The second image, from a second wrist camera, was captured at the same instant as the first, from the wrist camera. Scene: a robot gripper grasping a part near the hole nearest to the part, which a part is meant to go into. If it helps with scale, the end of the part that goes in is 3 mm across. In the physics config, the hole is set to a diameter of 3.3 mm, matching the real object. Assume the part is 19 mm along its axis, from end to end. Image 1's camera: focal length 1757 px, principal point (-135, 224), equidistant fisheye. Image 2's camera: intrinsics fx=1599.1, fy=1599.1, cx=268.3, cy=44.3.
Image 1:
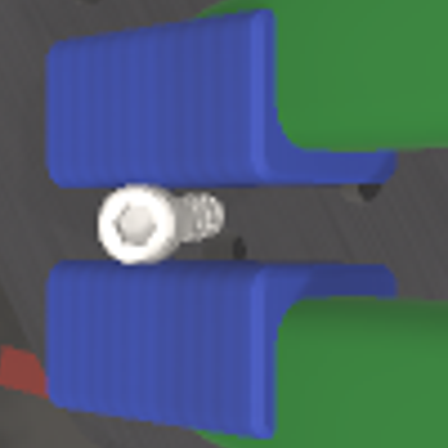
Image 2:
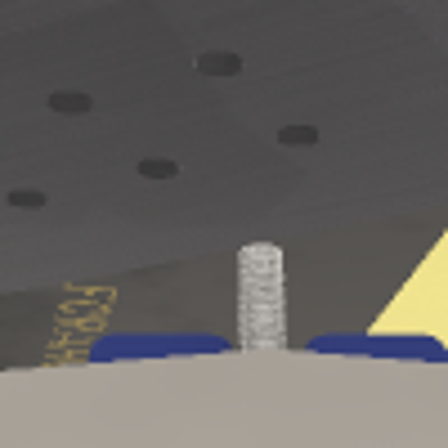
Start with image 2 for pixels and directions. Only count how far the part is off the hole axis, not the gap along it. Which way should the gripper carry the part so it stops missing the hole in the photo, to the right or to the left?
It should carry it to the right.
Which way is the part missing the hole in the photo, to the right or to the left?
It's missing it to the left.
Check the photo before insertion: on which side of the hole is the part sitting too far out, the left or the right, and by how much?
The left, 3 mm
